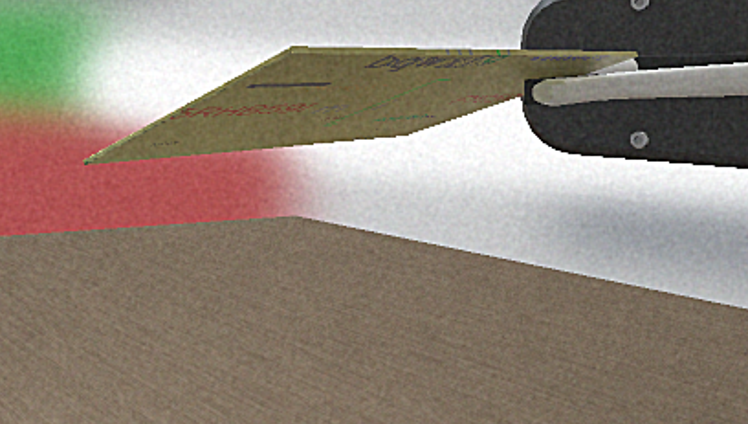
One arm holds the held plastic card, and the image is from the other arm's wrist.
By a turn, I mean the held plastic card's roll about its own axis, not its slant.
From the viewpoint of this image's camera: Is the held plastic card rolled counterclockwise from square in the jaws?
yes

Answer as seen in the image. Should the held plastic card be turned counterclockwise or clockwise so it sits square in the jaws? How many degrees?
clockwise, 19°

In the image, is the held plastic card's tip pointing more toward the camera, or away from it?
toward

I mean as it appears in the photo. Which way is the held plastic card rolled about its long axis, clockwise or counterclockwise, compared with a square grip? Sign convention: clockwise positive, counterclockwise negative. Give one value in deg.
-19
